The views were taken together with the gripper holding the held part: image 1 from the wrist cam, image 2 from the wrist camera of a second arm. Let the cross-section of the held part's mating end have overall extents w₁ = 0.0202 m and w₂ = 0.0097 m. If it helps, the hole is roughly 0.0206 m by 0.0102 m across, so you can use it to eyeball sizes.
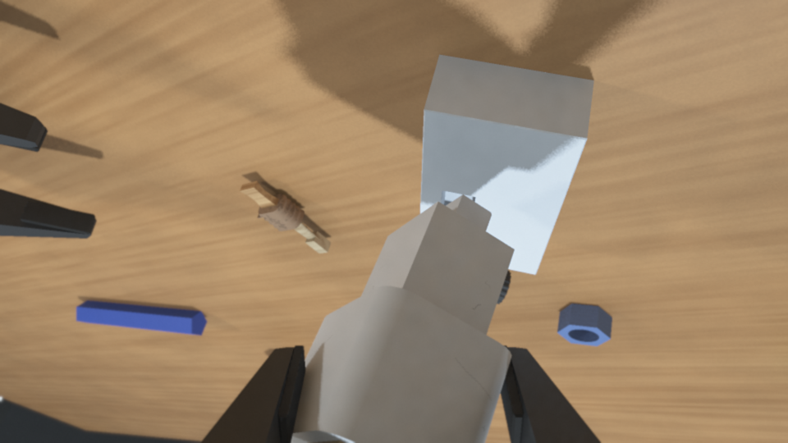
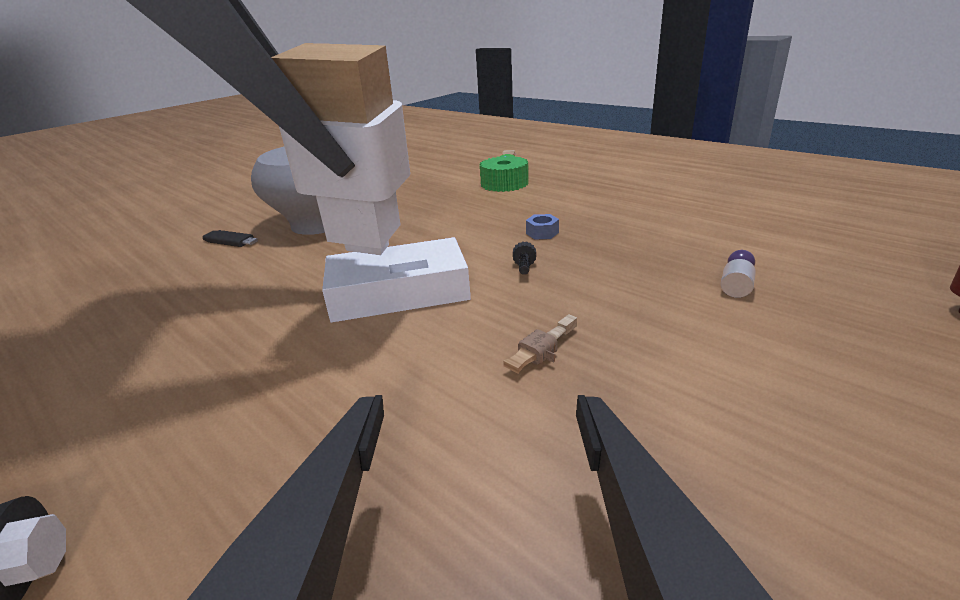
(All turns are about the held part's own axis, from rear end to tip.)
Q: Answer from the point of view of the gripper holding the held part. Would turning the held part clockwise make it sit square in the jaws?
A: no
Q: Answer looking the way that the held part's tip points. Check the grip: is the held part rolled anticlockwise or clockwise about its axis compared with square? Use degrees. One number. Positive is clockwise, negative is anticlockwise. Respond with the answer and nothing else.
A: 28
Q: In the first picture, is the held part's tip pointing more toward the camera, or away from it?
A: away
